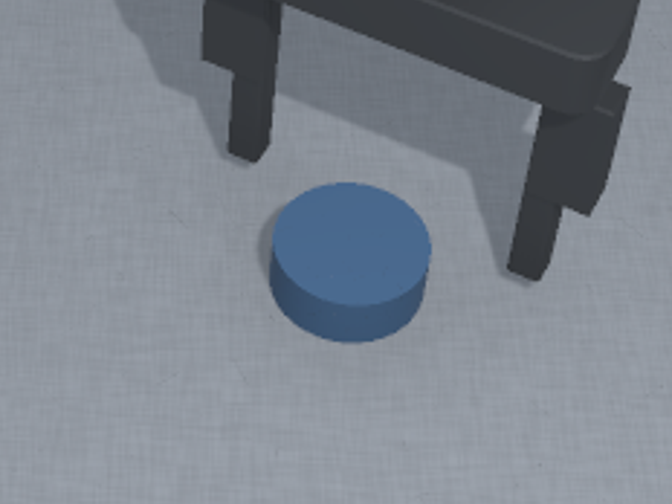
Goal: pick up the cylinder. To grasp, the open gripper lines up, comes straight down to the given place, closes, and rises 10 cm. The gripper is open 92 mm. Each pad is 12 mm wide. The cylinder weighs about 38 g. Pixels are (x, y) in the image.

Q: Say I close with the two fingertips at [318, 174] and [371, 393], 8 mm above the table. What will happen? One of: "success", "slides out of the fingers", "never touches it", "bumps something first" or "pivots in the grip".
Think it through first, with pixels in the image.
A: Way in: clear.
The fingers overlap it by 12 mm from their tips.
Width at the pads: 51 mm
Once gripped, the pads press on it head-on.
Weight: about 38 g
Center of mass: [349, 261], 3 mm horizontally from the middle of where it's gripped
The pads can hold that.
Answer: success
